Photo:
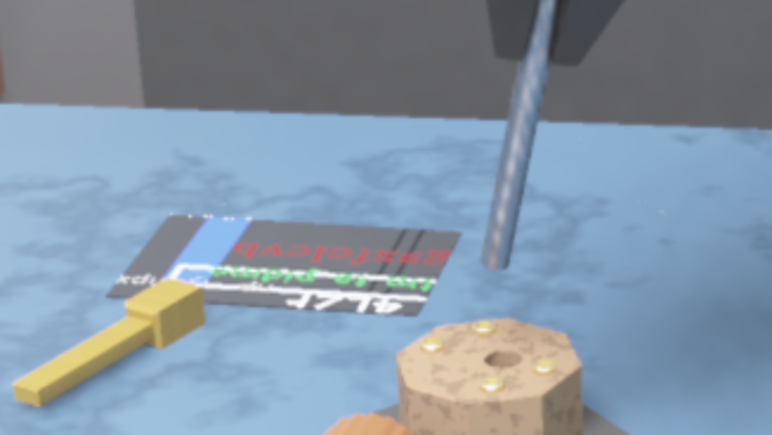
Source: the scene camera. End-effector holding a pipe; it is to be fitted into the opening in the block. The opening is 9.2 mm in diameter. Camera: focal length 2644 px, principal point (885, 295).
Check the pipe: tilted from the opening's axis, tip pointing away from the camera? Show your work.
If it were straight, the pipe would be seen about 65° from end-on
It's seen about 54° from end-on
Its top leans 65 - 54 = 11° towards the camera, so its tip points away from the camera
=> yes
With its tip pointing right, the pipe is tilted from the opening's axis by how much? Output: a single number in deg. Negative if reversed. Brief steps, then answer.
Tip at (494, 262)
50 mm back along its center line: (529, 85)
If it were straight, that would be at (486, 63)
The difference has a component of 41.8 px right
At about 4.45 px/mm, that's 41.8 / 4.45 = 9.4 mm
Its top leans asin(9.4 / 50) = 11° that way, so its tip points left
=> -11
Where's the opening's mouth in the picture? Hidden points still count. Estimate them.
(503, 359)
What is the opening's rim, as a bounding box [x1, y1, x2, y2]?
[484, 350, 522, 368]
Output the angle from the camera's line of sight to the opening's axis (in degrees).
63
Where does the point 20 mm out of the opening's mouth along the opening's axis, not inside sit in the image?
(500, 284)
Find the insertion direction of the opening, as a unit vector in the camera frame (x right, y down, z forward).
[-0.03, 0.90, 0.44]
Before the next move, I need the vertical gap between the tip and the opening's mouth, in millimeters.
25.3
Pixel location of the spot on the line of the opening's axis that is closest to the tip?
(499, 263)
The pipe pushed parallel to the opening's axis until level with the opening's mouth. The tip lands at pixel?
(498, 357)
